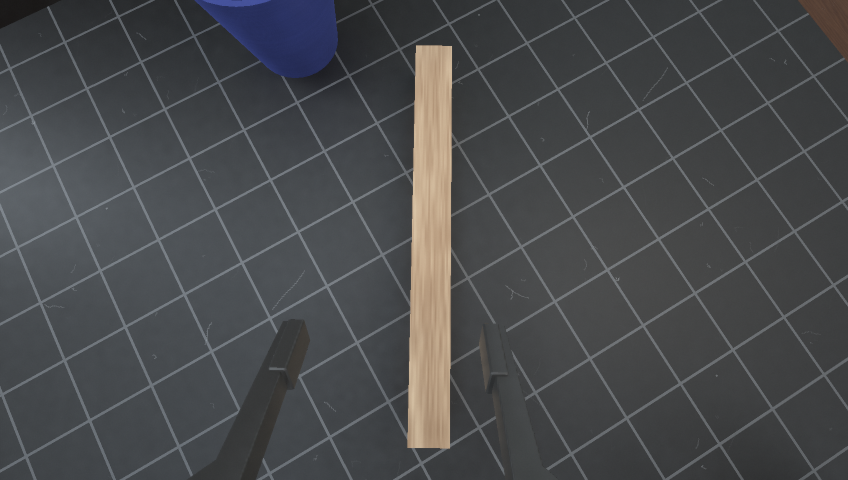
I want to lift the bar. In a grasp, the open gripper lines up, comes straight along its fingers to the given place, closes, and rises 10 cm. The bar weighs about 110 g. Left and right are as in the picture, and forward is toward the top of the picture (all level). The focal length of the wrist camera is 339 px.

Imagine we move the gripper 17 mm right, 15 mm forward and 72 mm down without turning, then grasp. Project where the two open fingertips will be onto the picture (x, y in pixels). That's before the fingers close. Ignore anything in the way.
[378, 287] and [487, 290]

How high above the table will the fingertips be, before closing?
32 mm

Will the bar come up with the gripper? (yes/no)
yes
